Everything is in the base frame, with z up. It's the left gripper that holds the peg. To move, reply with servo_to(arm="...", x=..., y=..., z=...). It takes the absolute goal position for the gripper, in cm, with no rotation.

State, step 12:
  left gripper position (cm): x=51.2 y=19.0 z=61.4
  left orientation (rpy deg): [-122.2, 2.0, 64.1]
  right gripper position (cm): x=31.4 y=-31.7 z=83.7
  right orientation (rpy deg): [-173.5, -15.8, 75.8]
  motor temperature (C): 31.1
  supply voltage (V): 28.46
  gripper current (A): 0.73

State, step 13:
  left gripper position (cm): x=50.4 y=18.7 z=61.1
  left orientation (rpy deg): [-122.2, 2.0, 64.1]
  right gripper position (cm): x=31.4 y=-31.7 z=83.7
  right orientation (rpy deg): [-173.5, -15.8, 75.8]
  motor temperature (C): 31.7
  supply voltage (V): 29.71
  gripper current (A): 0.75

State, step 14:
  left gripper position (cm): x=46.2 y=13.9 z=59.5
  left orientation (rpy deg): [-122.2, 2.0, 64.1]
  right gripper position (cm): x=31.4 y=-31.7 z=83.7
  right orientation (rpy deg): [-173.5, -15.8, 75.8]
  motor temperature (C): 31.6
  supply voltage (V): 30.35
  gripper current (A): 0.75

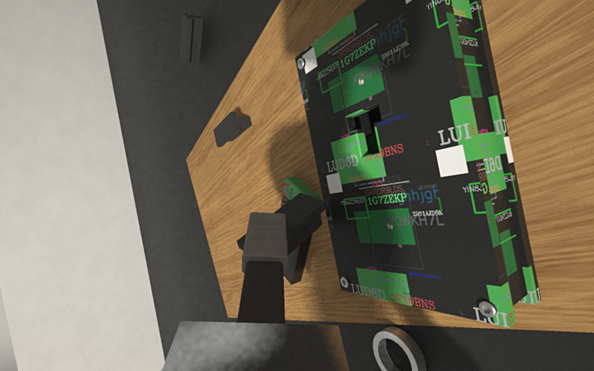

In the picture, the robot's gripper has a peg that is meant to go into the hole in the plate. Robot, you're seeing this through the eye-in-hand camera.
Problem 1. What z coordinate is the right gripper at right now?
83.7
